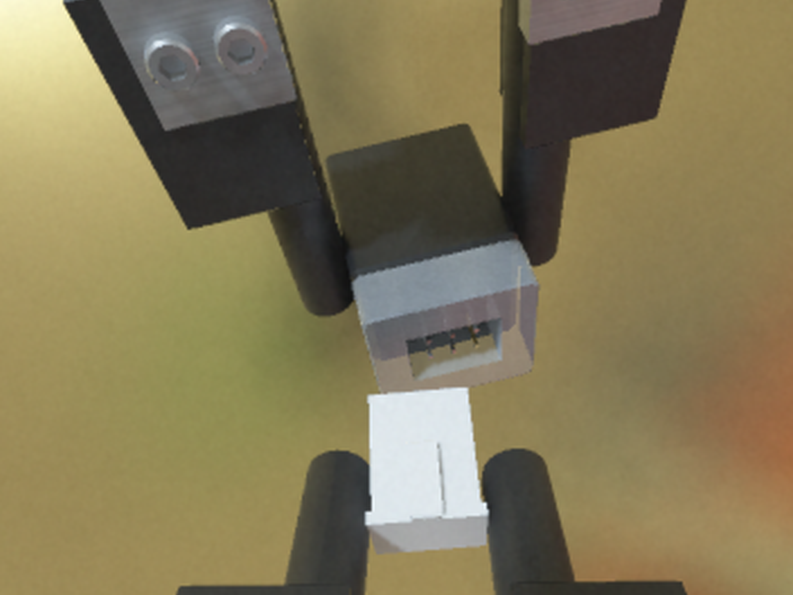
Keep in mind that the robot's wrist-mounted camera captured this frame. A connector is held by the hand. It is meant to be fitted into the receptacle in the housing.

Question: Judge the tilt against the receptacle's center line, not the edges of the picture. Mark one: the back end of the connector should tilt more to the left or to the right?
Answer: right
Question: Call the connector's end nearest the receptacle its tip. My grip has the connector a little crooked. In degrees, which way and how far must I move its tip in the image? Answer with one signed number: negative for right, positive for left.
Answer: 9°
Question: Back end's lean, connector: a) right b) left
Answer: b
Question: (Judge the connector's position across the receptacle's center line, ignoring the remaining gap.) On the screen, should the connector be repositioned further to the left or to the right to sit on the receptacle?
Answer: It should be repositioned further to the right.
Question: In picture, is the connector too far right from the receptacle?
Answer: No
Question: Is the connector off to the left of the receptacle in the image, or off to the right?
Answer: It's off to the left.
